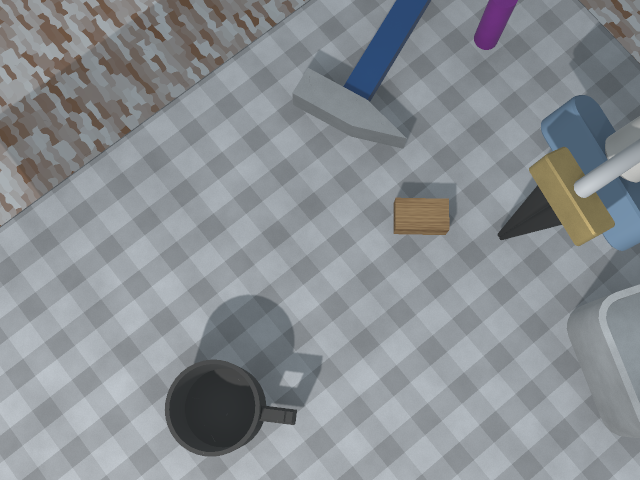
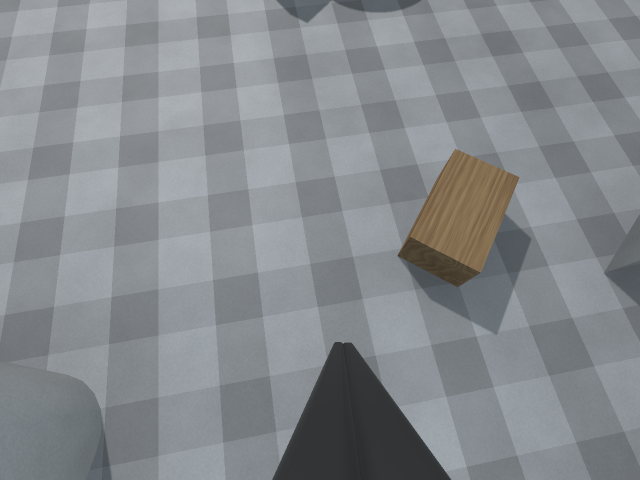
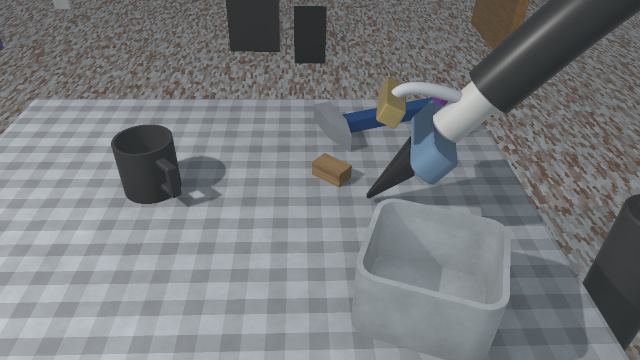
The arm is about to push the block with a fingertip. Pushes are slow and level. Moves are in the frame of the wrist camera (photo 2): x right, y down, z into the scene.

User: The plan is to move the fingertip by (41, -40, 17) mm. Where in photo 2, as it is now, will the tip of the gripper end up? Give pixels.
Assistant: (436, 240)

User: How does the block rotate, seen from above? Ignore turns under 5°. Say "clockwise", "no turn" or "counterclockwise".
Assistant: no turn
